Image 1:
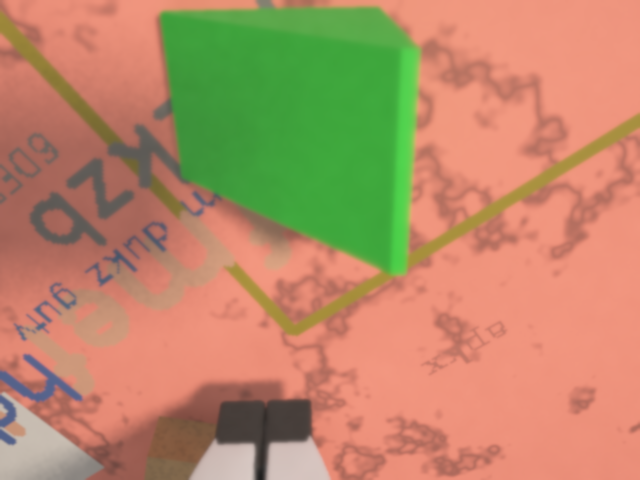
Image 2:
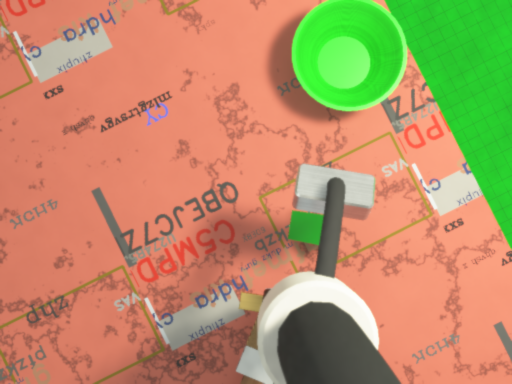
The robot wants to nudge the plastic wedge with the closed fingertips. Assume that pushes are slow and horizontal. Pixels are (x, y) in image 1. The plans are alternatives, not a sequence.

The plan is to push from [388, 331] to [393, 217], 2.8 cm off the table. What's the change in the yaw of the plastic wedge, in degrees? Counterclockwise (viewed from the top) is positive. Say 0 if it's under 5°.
8

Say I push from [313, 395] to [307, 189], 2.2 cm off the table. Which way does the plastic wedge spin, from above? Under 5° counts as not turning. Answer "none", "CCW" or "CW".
none

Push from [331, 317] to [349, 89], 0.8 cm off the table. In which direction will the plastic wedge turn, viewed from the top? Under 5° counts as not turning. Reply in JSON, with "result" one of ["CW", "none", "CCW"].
{"result": "CCW"}
